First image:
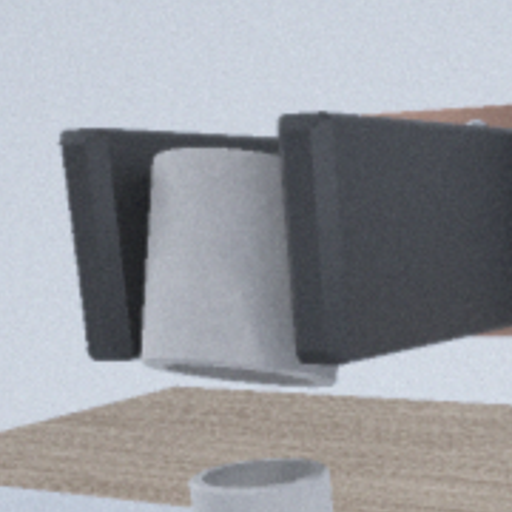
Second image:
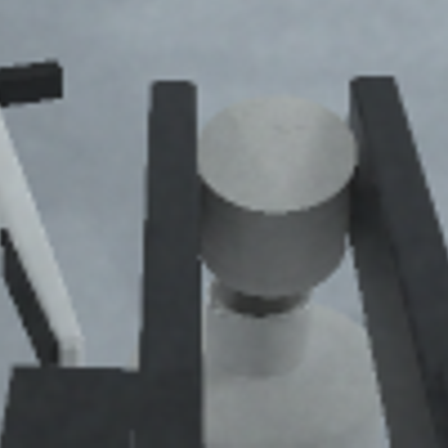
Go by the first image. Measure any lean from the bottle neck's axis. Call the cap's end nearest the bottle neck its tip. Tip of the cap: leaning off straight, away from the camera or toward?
Toward
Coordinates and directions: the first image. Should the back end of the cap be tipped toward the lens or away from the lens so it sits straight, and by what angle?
Toward the lens, 13.7°
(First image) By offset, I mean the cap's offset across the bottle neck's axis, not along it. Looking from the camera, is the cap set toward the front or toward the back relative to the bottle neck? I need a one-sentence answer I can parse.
It is set toward the back.
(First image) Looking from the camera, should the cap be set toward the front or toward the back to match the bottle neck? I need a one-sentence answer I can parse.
It should be set toward the front.
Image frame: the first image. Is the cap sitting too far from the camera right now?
Yes
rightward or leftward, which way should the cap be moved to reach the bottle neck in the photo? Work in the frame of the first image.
rightward
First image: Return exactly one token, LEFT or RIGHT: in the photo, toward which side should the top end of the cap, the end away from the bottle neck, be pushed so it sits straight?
LEFT
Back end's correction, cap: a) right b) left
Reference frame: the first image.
b
